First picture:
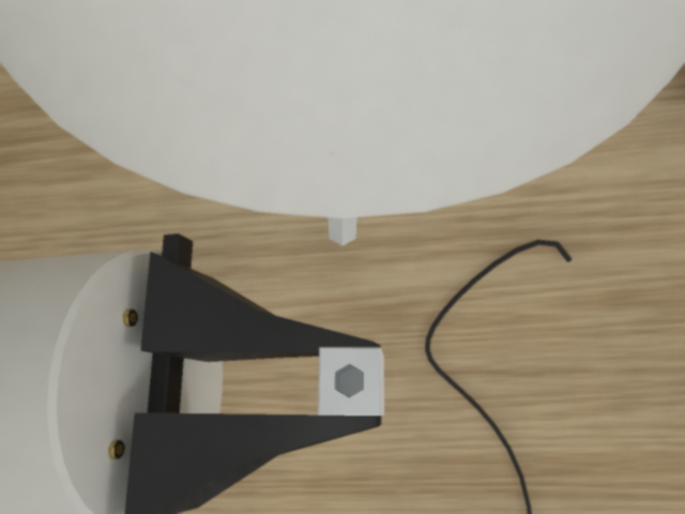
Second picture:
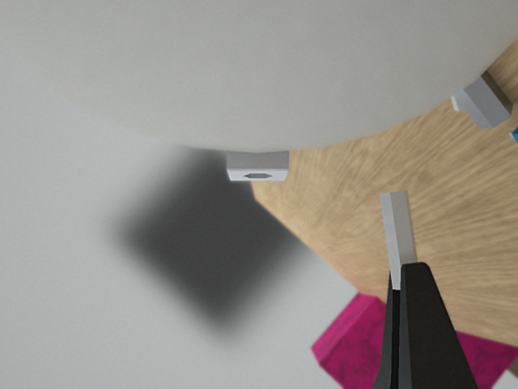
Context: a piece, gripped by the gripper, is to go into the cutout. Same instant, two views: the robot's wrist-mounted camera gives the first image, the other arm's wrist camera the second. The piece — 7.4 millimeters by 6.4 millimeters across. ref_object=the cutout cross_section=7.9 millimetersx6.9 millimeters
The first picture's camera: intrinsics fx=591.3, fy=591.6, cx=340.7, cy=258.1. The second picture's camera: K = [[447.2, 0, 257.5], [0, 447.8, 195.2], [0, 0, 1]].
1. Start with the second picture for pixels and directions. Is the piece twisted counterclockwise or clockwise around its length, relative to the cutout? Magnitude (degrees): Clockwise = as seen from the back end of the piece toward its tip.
1.0 deg counterclockwise
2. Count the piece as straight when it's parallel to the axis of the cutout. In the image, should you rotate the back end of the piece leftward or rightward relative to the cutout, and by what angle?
Leftward, 6.4°
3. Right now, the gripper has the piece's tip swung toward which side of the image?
Left
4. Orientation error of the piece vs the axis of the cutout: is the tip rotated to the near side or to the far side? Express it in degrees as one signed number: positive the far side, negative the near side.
-6.8
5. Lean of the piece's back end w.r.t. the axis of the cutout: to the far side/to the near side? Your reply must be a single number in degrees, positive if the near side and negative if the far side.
-6.8
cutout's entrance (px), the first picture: (349, 380)
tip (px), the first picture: (342, 231)
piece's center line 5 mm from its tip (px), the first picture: (342, 222)
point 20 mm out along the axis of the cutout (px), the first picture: (340, 375)
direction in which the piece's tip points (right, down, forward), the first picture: [0.00, 0.38, 0.93]
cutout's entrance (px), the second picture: (258, 176)
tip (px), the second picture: (393, 191)
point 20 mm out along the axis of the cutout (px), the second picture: (258, 253)
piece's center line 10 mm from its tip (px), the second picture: (399, 230)
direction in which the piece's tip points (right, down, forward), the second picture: [-0.13, -0.99, 0.04]
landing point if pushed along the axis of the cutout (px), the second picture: (392, 174)
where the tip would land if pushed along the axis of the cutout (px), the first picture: (344, 237)
